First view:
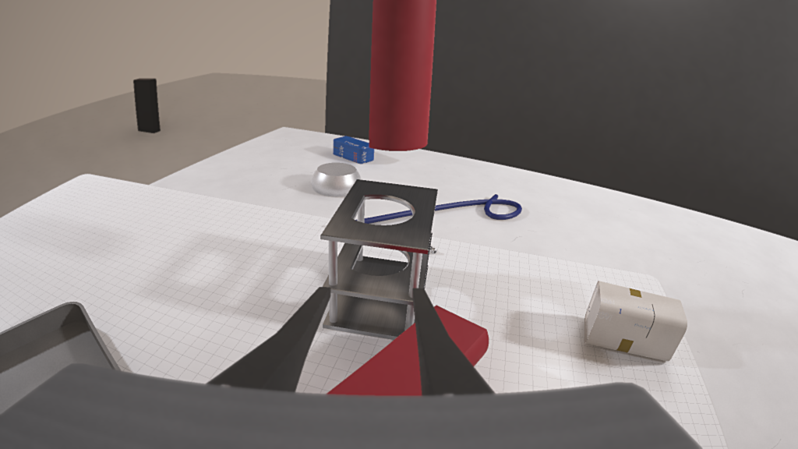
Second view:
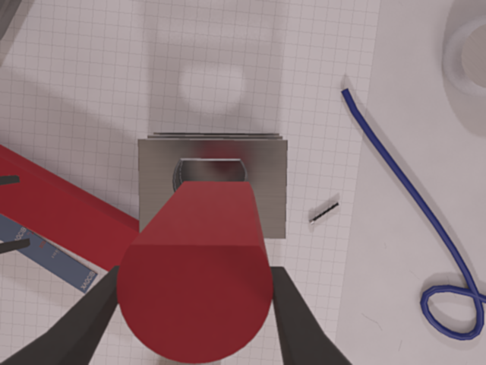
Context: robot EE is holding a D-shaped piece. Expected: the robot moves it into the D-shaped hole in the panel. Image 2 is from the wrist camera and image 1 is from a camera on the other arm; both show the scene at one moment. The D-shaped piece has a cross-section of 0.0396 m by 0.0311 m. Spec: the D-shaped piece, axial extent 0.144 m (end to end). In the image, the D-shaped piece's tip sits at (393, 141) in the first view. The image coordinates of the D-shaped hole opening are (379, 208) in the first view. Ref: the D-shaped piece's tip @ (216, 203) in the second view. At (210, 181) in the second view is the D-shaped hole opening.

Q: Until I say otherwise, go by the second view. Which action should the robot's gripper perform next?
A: Shift the D-shaped piece 4.8 mm left and 5.1 mm up in the image. Then slide it straight in.
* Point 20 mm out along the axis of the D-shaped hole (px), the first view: (381, 178)
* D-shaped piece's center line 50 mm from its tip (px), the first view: (397, 55)
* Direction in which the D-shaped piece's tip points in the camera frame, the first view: [-0.04, 0.89, 0.46]
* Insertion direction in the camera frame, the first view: [-0.08, 0.89, 0.45]
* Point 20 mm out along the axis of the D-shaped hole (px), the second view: (208, 187)
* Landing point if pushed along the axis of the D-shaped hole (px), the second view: (218, 190)
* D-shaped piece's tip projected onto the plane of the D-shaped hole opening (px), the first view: (388, 206)
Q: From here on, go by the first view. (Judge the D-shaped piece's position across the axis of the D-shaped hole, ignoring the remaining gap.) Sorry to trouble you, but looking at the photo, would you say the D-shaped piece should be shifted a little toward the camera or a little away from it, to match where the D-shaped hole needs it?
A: toward
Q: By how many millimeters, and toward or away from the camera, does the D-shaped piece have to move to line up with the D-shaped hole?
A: 4.0 mm toward the camera.
